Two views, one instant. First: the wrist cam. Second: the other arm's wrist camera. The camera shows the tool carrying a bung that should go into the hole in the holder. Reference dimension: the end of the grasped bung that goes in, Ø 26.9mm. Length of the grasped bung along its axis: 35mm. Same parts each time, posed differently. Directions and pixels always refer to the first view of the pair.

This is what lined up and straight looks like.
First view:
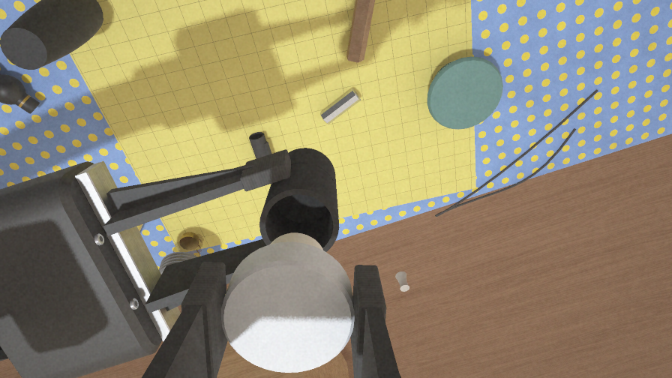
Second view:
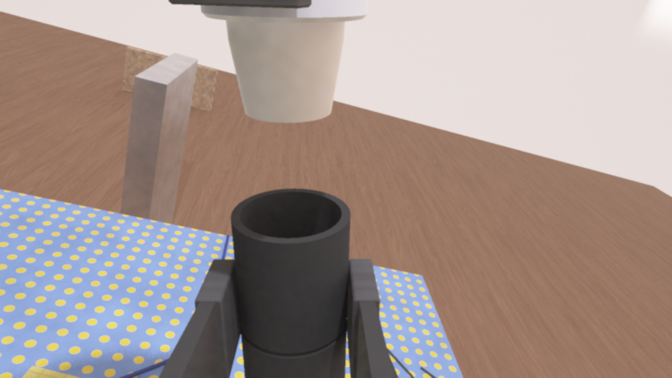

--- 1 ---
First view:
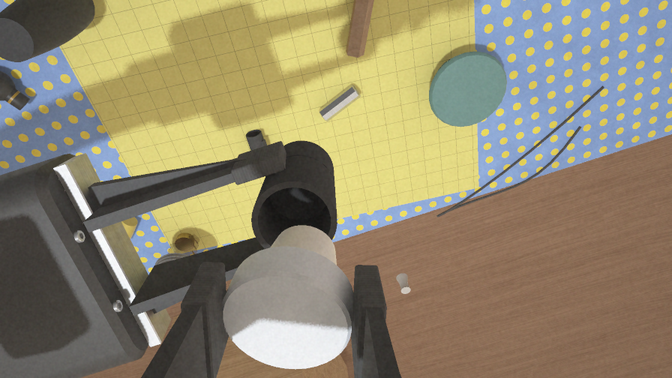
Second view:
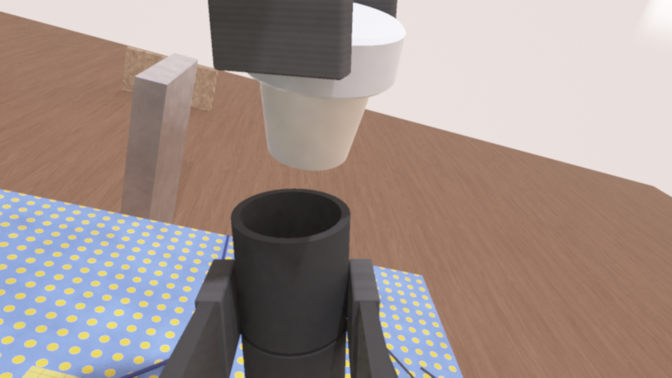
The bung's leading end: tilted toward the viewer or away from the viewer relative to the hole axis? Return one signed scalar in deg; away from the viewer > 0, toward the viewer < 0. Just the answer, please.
-10
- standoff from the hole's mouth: 17 mm

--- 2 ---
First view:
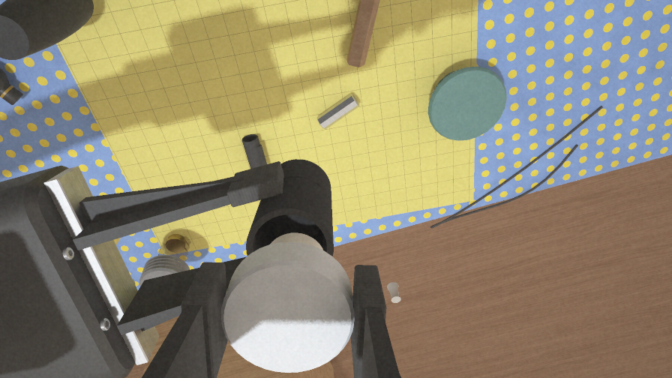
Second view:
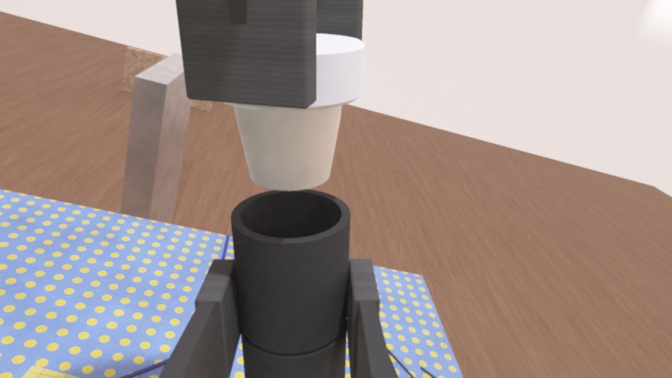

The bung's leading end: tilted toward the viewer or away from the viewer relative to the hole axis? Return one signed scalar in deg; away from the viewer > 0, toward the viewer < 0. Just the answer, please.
0
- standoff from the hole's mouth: 10 mm

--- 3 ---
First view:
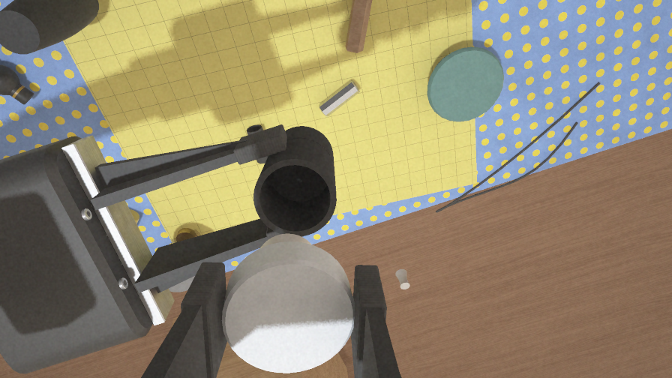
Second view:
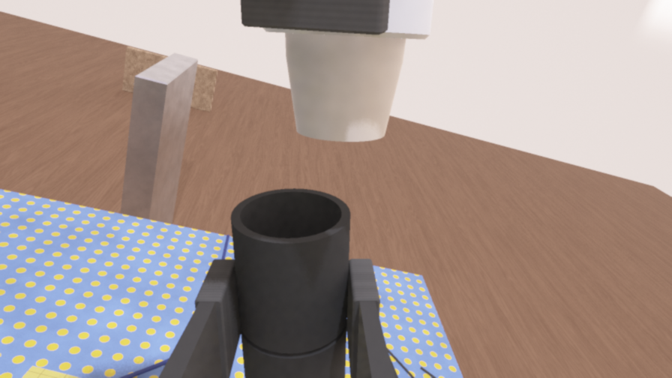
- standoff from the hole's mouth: 25 mm
